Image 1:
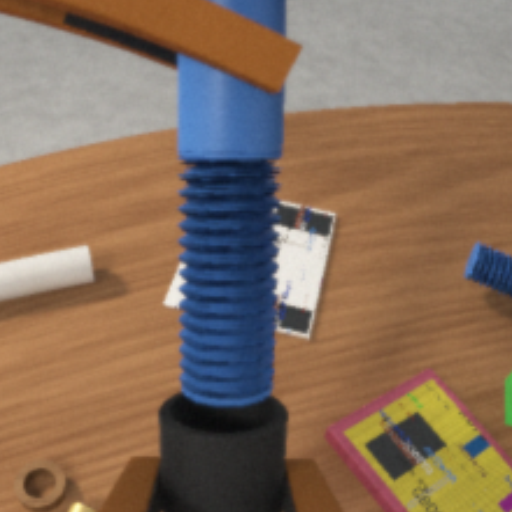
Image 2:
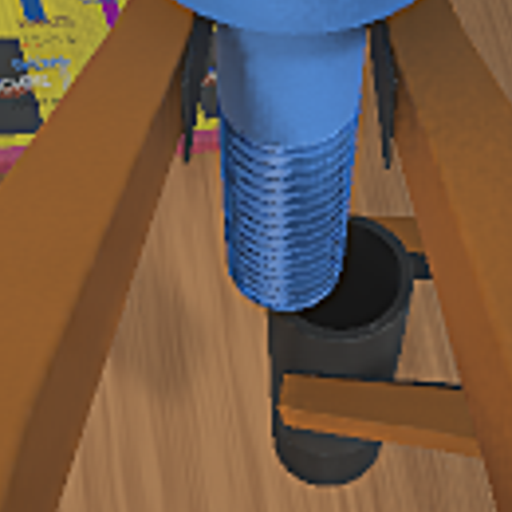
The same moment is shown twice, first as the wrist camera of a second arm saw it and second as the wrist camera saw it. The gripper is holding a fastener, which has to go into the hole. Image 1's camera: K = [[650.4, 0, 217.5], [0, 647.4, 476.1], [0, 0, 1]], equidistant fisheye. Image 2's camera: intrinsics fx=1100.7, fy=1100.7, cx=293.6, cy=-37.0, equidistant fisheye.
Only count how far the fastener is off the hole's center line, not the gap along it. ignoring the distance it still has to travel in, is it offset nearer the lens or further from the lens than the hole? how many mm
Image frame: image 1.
further from the lens, 9.7 mm
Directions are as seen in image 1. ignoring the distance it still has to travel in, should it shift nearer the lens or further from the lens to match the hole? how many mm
nearer the lens, 9.7 mm
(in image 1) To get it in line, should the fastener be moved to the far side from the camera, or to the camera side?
To the camera side, 9.7 mm.
